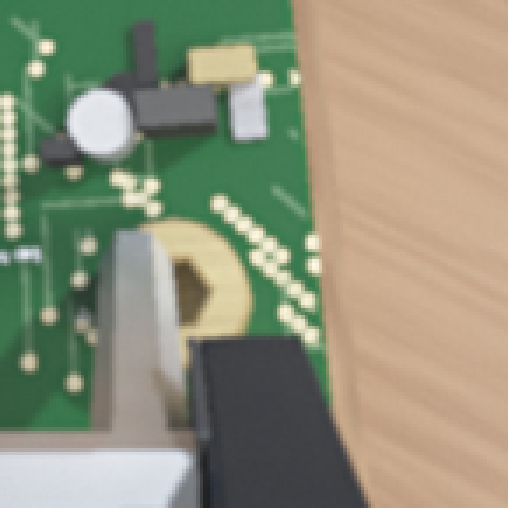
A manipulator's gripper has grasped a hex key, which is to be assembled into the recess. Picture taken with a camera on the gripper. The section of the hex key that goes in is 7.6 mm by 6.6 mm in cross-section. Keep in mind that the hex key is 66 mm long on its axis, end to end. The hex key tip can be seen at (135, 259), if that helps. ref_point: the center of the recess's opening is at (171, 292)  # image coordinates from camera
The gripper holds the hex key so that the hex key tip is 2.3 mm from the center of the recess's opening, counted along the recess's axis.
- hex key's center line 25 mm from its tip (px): (137, 328)
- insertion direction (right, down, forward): [0.20, 0.27, 0.94]
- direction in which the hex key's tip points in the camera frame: [0.08, -0.10, 0.99]
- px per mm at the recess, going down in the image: 9.2
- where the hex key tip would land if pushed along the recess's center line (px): (137, 261)
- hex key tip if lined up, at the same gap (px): (170, 290)

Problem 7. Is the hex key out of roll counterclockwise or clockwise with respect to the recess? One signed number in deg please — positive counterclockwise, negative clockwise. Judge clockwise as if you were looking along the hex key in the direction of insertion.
-3

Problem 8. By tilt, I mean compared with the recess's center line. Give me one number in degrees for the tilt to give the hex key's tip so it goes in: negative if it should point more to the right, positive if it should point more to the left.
-6°

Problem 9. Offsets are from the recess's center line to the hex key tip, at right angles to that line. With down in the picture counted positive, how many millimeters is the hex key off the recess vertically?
-3.5 mm

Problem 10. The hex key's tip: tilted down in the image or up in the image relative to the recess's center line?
up

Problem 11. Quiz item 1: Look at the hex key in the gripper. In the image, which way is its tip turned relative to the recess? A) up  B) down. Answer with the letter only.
A

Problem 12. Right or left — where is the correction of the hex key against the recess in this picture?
Right
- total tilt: 22°
